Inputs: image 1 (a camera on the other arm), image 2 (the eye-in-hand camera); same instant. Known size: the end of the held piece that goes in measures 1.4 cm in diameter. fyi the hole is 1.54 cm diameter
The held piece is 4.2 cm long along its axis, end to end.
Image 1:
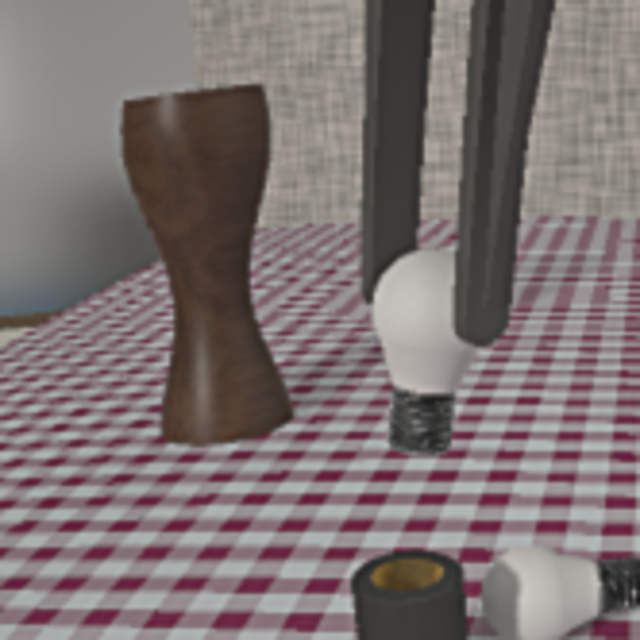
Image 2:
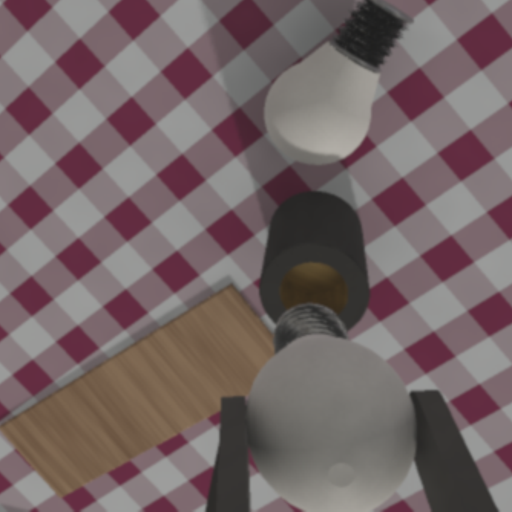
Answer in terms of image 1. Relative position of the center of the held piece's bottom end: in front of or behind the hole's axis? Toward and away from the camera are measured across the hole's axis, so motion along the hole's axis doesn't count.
Behind
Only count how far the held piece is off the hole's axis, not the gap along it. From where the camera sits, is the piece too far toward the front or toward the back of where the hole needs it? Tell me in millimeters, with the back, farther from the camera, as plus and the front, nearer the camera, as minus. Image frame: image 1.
+4.0 mm
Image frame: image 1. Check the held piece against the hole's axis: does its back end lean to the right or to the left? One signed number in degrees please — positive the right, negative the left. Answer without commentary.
10
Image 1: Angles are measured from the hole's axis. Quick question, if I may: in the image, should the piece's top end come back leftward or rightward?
It should come back 10° leftward.
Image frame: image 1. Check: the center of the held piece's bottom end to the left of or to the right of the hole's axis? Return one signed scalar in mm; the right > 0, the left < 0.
4.5
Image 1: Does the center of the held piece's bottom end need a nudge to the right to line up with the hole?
No
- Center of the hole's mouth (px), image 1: (407, 574)
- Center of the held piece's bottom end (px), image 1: (417, 445)
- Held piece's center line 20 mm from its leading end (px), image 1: (428, 355)
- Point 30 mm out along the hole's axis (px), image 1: (396, 444)
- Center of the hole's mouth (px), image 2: (313, 293)
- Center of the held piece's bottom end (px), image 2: (309, 336)
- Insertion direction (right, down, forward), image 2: [0.17, -0.30, 0.94]
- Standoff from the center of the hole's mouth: 27.8 mm
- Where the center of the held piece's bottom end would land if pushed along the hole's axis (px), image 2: (311, 268)
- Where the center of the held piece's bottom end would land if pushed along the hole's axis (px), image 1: (426, 564)
